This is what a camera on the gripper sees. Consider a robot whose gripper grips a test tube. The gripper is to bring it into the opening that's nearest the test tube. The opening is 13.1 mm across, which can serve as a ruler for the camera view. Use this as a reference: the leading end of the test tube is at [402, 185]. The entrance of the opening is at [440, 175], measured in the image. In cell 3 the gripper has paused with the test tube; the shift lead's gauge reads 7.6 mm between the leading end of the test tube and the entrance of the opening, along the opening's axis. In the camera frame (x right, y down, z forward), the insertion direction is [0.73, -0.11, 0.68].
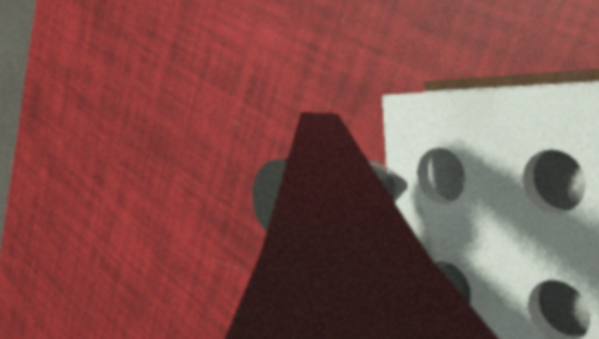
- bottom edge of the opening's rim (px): [447, 203]
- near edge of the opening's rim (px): [464, 170]
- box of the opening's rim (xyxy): [416, 147, 465, 204]
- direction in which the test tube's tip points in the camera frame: [0.71, -0.02, 0.70]
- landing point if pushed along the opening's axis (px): [422, 180]

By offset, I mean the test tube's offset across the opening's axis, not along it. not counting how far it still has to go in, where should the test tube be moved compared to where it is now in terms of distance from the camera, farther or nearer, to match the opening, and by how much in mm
nearer, 5.1 mm

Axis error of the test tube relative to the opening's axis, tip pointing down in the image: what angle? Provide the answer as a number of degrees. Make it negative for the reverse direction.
4
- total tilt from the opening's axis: 5°
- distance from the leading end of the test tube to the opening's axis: 5.1 mm
